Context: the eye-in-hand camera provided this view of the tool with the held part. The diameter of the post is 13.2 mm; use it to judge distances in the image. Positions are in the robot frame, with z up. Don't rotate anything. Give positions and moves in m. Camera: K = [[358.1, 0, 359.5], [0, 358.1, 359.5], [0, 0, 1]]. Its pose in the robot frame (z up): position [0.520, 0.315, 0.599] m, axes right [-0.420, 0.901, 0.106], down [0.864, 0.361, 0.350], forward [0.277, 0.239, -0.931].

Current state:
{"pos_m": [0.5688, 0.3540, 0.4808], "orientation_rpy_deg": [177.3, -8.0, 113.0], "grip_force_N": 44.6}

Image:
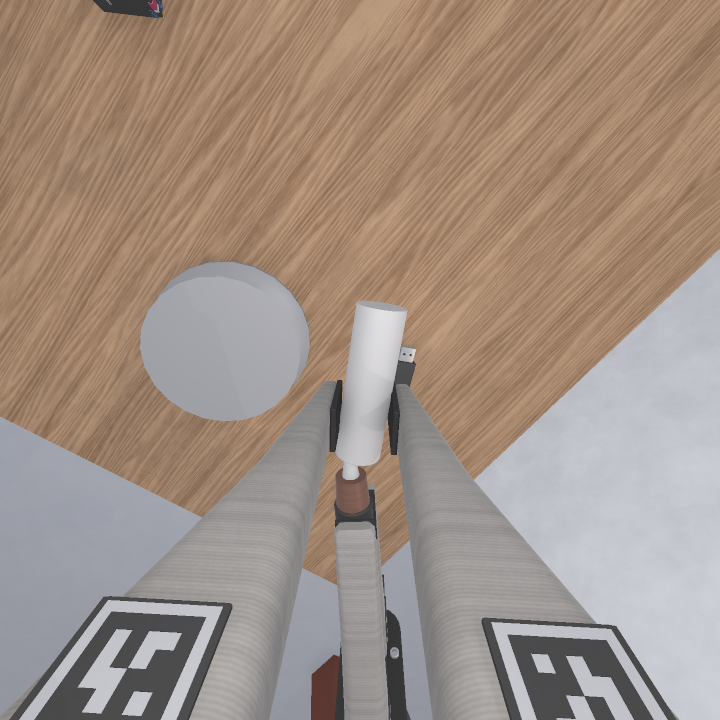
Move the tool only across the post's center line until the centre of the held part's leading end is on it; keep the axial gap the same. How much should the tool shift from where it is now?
[0.0016, -0.0026, -0.0027]
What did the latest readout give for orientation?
[177.3, -8.0, 113.0]
